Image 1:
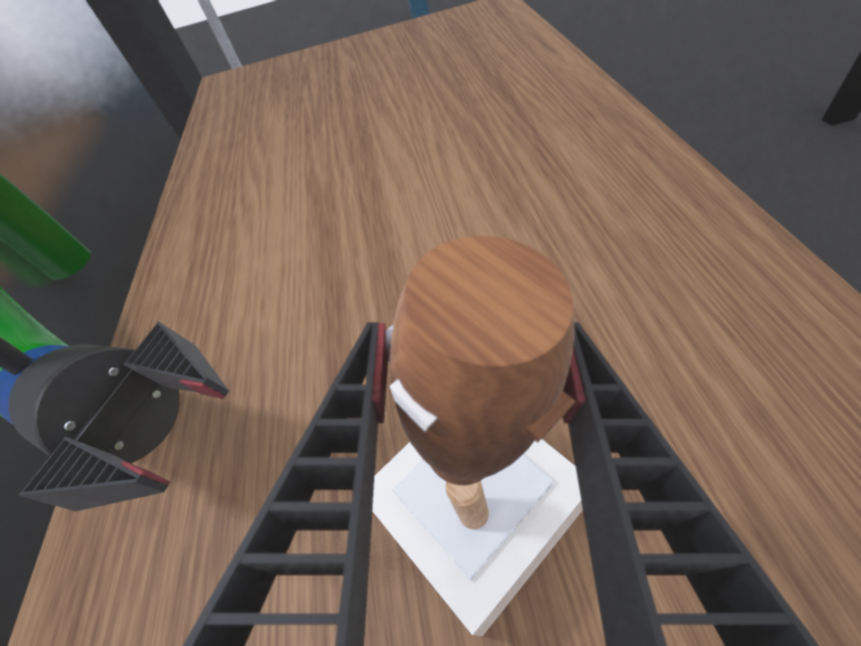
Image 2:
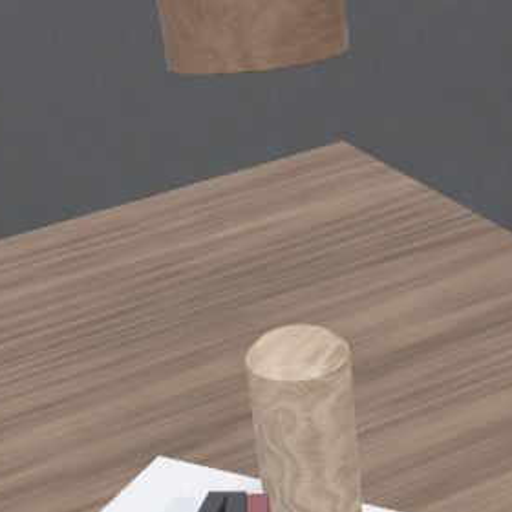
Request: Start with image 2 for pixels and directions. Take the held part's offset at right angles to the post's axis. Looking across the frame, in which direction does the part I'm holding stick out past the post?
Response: To the left.
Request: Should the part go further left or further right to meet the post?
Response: right
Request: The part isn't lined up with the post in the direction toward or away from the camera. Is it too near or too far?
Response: Too far
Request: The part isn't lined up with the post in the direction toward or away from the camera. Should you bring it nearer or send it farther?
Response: Nearer
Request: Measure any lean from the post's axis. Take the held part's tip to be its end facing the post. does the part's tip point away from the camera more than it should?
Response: no
